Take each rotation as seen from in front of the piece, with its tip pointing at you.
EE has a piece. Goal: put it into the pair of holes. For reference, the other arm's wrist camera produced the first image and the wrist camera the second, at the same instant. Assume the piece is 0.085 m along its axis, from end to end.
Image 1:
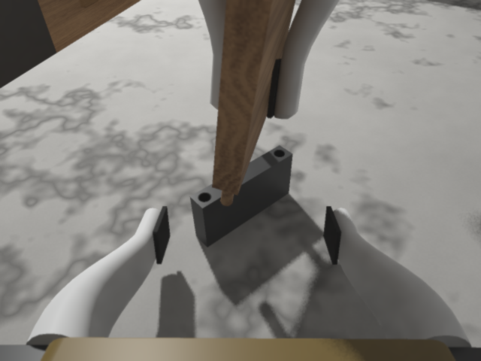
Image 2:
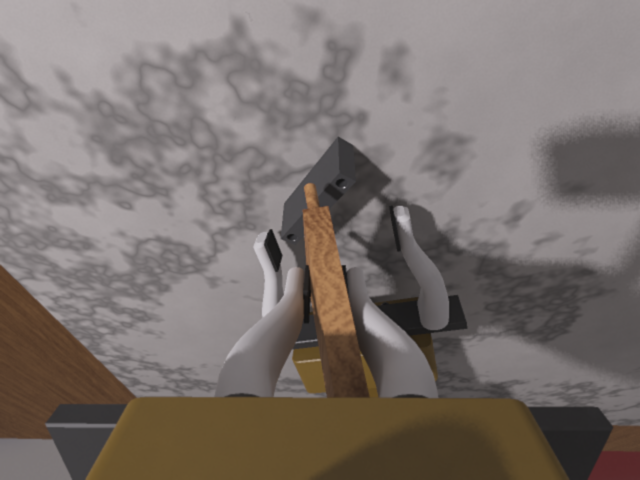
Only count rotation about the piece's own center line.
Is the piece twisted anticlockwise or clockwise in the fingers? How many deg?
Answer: Anticlockwise, 0.7°
